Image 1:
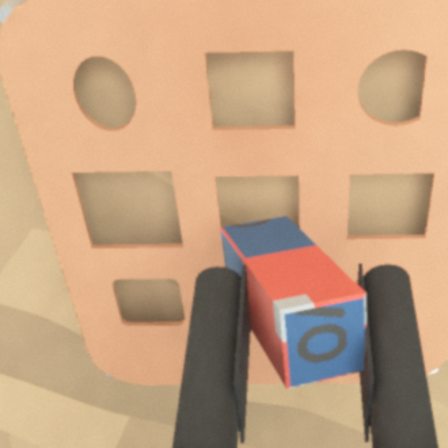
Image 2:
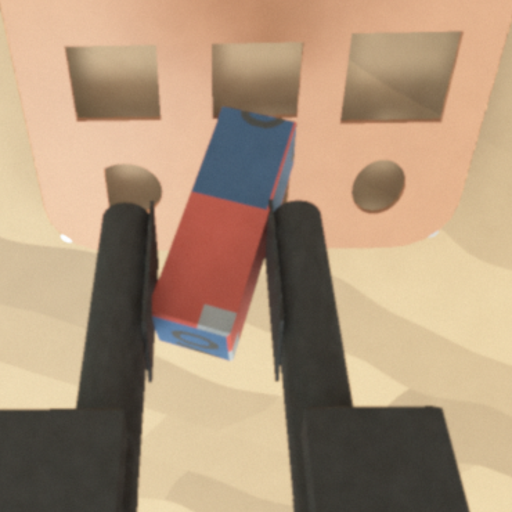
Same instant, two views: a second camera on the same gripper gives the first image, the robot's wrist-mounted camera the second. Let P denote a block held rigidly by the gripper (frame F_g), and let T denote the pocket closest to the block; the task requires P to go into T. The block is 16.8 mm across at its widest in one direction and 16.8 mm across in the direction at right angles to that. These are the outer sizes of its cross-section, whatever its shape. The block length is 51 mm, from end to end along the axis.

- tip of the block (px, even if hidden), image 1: (256, 252)
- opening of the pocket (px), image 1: (258, 209)
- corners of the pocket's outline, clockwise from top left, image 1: (214, 176), (298, 175), (299, 239), (222, 241)
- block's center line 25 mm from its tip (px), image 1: (286, 290)
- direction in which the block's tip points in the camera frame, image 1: [-0.29, -0.37, 0.88]
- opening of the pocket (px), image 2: (256, 82)
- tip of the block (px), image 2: (260, 133)
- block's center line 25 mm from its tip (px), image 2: (228, 227)
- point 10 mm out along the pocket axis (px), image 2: (258, 105)
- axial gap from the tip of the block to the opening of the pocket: 19.2 mm
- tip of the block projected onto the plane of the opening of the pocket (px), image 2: (255, 86)
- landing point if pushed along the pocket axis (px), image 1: (258, 205)
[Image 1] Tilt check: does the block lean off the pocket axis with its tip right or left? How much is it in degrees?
16° left
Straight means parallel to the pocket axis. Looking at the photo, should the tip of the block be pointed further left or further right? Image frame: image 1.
It should be pointed further right.
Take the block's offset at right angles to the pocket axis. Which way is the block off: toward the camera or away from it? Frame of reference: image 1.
Toward the camera, 1.3 mm.
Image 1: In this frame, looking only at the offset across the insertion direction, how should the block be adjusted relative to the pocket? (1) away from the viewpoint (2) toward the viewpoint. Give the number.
1
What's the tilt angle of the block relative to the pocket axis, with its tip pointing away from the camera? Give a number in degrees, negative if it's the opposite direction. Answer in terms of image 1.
22
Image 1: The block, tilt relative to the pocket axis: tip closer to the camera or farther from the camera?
farther
